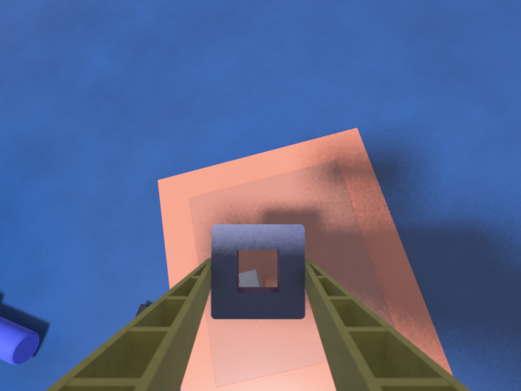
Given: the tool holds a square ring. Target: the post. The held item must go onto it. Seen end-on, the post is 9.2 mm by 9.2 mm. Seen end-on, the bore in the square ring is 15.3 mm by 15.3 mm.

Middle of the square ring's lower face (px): [258, 267]
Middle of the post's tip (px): [248, 280]
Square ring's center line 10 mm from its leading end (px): [258, 270]
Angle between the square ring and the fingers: 11 deg
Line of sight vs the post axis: 13 deg
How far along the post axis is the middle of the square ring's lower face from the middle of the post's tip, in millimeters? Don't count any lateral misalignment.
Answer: Unclear when looking along the axis: roughly 35 to 54 mm. A side view would help.
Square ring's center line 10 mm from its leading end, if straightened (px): [254, 262]
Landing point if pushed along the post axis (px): [270, 282]
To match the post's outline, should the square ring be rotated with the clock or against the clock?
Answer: against
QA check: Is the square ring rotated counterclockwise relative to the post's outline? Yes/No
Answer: No
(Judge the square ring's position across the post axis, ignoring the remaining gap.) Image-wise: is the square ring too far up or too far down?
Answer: Too far down
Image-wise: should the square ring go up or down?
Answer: Up
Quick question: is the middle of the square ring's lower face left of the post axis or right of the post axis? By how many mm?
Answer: Right, 11.0 mm
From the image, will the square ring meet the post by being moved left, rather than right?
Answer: Yes
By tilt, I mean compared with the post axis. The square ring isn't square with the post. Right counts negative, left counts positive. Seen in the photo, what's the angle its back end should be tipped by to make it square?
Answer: 8°
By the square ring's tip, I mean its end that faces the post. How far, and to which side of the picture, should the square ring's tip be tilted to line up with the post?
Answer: 8° to the right
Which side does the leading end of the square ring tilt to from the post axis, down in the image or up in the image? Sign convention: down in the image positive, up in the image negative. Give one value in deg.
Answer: -18
